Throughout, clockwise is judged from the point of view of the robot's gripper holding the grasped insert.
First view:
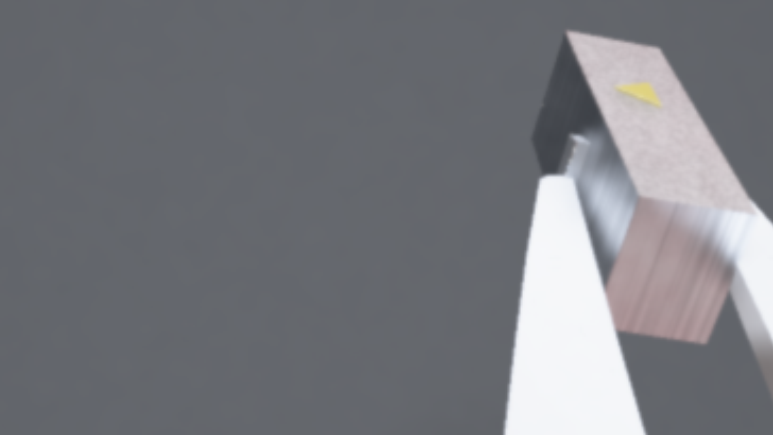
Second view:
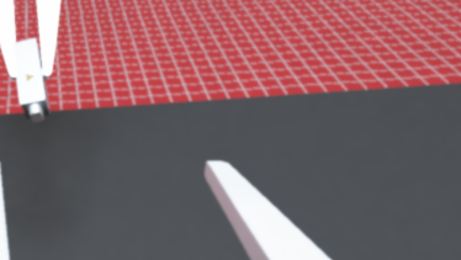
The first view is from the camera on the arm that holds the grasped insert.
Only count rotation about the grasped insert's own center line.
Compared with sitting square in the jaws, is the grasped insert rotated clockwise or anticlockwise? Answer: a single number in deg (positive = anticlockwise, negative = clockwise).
-13
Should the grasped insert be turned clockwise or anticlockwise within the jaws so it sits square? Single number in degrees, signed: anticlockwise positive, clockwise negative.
+13
